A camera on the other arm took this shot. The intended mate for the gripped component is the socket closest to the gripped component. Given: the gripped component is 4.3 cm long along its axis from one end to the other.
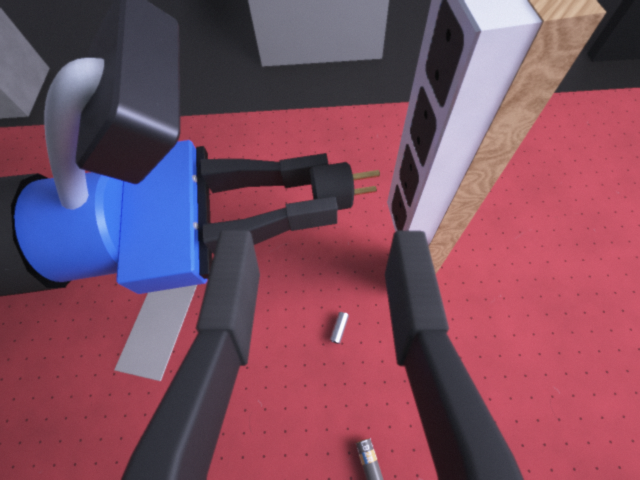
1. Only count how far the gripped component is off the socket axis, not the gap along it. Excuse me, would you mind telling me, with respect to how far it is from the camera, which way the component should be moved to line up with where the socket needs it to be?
Nearer the camera
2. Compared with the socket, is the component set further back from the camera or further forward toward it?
Further back
